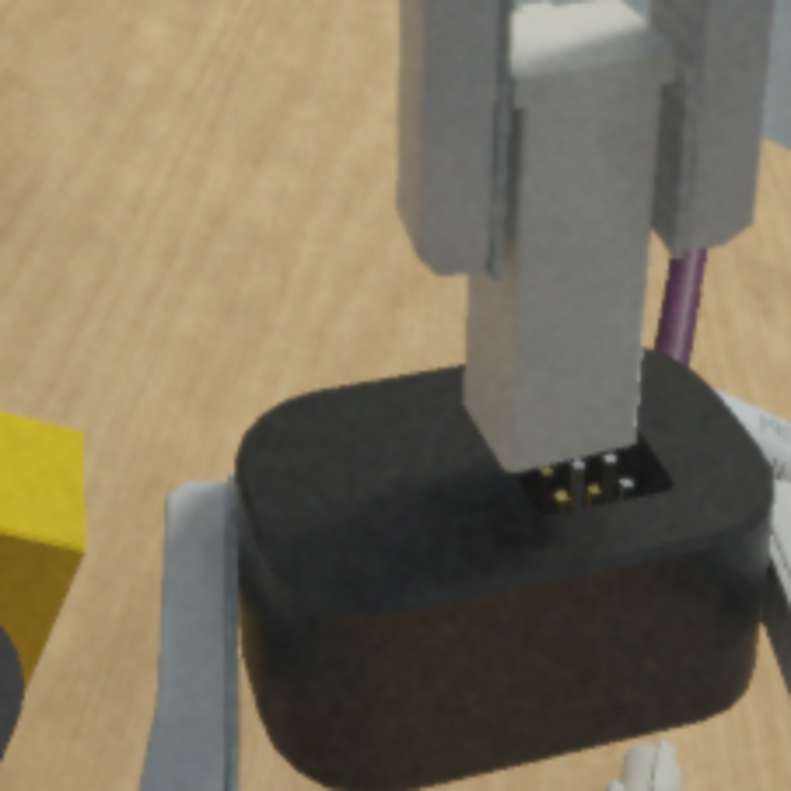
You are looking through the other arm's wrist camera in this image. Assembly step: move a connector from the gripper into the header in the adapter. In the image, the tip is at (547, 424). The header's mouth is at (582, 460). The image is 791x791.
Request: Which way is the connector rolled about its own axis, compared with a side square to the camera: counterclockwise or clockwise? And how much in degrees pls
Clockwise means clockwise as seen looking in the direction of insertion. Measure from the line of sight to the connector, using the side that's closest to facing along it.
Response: Counterclockwise, 29°
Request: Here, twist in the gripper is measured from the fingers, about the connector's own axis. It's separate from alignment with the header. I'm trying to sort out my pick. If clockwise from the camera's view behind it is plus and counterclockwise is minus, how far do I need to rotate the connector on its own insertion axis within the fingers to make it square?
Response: 8°
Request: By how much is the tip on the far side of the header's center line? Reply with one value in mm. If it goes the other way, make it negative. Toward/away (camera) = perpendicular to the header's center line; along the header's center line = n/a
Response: -2.7
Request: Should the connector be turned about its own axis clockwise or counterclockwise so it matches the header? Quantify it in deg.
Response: Clockwise, 3°
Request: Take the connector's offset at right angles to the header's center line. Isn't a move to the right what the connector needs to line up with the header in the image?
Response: Yes
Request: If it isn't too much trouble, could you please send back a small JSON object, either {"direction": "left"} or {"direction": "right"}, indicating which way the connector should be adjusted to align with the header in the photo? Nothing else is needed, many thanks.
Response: {"direction": "right"}
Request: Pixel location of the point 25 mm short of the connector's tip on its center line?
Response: (565, 102)
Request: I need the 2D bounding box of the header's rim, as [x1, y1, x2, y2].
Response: [490, 408, 679, 518]
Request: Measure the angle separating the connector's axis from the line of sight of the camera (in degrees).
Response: 50°
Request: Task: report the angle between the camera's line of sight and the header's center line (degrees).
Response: 49°
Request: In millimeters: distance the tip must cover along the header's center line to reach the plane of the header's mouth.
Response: 5.0 mm
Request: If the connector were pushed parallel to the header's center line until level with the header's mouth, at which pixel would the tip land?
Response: (544, 482)
